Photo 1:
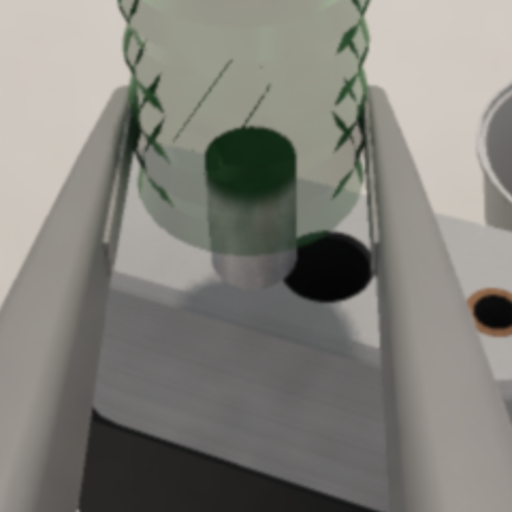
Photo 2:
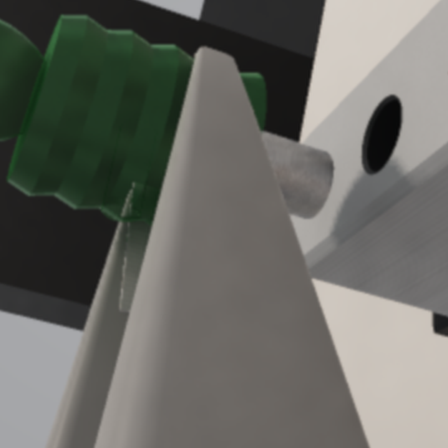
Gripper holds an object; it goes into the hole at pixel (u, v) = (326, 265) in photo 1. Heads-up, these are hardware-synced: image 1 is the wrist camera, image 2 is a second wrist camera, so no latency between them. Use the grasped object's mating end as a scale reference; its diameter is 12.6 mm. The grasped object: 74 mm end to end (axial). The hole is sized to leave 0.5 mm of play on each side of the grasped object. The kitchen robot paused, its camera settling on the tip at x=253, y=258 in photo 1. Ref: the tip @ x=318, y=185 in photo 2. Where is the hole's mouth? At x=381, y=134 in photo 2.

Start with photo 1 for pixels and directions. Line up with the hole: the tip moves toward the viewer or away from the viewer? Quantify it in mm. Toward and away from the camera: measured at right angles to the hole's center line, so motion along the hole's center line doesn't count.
Away, 5.4 mm

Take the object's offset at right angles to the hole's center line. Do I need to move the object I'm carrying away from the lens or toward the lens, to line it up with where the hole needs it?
I need to move it away from the lens.
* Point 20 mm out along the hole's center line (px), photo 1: x=327, y=170
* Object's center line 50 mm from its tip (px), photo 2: x=47, y=101
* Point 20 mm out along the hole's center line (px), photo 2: x=279, y=101
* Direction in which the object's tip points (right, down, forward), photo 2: [0.92, 0.31, 0.23]
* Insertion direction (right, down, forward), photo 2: [0.93, 0.30, 0.22]
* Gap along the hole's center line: 7.8 mm
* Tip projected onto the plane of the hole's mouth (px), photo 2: x=357, y=197
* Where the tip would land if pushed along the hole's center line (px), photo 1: x=255, y=294
